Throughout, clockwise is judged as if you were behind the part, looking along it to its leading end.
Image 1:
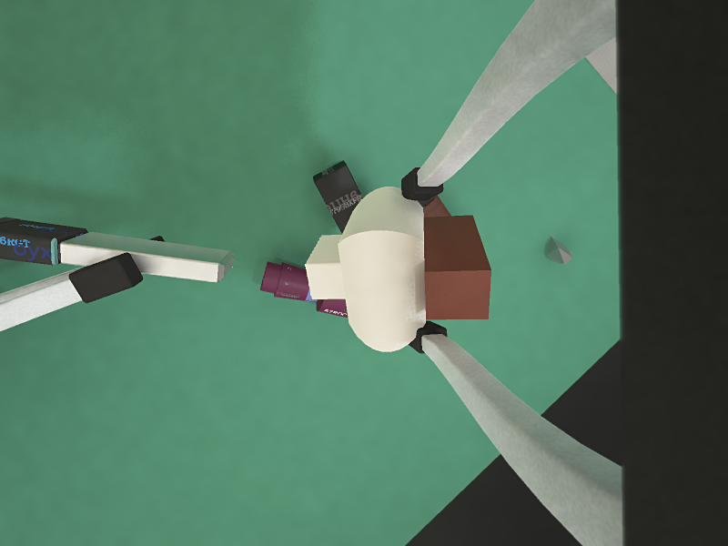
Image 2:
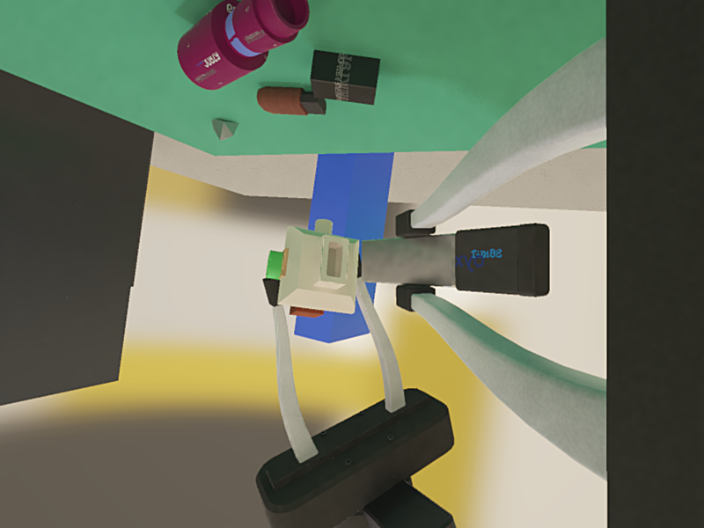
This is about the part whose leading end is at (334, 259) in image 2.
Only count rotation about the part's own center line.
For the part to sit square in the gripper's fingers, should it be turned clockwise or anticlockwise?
clockwise
